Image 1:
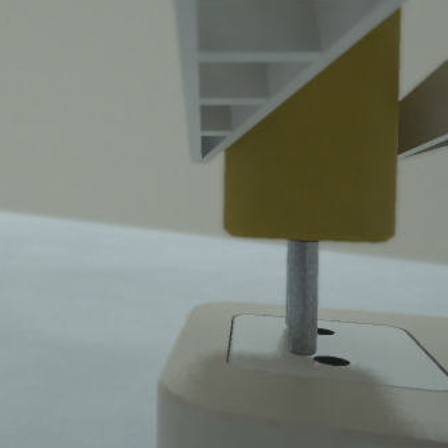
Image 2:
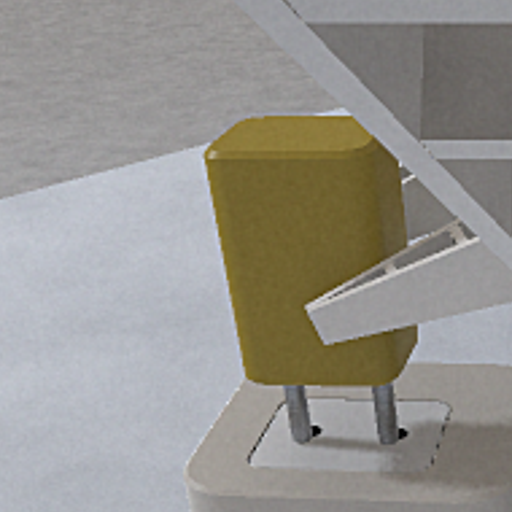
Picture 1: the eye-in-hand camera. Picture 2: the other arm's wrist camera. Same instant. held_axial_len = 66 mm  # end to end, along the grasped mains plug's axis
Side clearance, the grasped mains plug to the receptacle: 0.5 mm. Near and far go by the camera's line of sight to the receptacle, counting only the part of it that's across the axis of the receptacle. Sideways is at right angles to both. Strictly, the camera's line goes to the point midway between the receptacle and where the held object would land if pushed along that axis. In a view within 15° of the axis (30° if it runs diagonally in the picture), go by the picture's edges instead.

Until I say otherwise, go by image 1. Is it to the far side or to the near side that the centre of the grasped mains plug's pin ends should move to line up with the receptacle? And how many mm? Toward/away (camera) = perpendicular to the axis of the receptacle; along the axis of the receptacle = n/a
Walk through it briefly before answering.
Image 1: tip at [299, 339], receptacle at [324, 344]
Image 2: tip at [346, 440], receptacle at [352, 432]
Let g be the gap along the axis, d the offset away from image 1's camera, and s the offset to the right in image 1
s ≈ -4.0 mm
In image 1 it looks 0.4 mm out along the axis: 0.97 g + 0.25 d = 0.4
In image 2 it looks -1.6 mm across the axis (right is positive): -0.93 d + 0.37 s = -1.6
Solving: g = 0.4 mm, d = 0.1 mm
=> near side, 0.1 mm
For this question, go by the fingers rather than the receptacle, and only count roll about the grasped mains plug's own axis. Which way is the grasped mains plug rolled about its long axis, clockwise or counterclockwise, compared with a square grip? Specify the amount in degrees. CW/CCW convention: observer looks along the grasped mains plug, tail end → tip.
clockwise, 23 deg
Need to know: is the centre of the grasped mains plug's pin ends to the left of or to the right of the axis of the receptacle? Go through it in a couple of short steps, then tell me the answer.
Tip at [299, 339], receptacle at [324, 344]
Gap along the axis ≈ 0.4 mm
Pushed straight in, it lands at [299, 341]
Its miss has a component of 25.5 px left
Scale that way ≈ 6.34 px/mm
Offset = 25.5 / 6.34 = 4.0 mm
=> left
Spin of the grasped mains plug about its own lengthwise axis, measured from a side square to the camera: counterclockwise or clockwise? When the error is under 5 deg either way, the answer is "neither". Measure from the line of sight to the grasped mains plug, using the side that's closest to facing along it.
neither
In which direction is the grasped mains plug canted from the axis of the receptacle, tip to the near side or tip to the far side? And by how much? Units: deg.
near side, 1 deg
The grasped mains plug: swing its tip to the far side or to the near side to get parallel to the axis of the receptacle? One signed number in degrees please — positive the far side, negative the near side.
+1
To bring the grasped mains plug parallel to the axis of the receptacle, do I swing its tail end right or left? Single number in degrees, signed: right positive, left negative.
0
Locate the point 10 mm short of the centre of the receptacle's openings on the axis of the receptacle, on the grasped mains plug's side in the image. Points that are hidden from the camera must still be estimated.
[326, 288]
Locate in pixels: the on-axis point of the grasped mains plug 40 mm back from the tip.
[304, 113]
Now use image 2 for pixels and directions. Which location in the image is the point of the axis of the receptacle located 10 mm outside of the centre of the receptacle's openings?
[347, 391]
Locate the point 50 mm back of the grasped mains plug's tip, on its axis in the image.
[312, 215]
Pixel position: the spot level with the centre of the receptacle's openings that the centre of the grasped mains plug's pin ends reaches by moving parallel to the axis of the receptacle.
[346, 442]
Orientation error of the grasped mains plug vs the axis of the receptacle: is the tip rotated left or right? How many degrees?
right, 1 deg
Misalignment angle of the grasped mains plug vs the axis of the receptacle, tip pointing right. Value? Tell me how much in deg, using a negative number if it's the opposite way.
+1
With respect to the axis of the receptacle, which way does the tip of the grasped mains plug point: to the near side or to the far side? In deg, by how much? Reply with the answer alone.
0 deg
